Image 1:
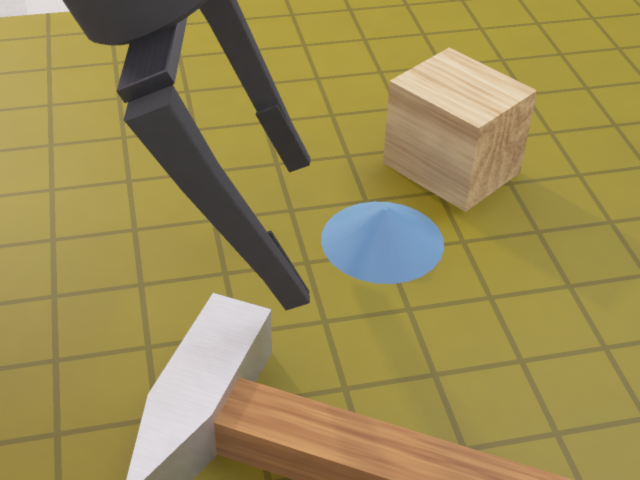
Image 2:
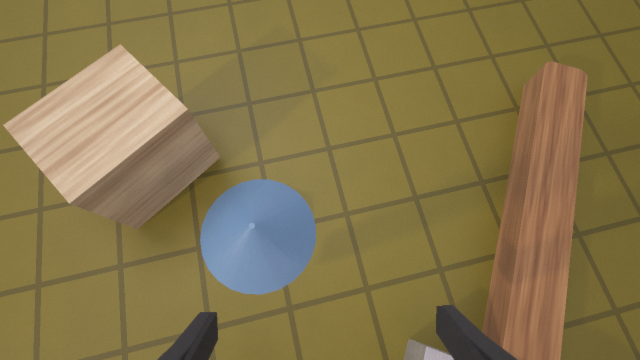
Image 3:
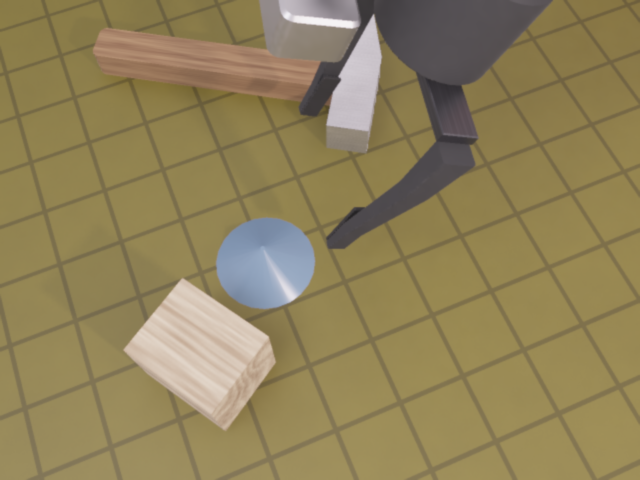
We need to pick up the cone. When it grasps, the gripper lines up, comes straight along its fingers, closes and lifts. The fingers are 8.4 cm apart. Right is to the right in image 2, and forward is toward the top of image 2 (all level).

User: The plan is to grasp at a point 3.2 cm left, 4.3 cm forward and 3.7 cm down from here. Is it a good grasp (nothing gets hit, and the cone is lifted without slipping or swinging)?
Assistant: No.
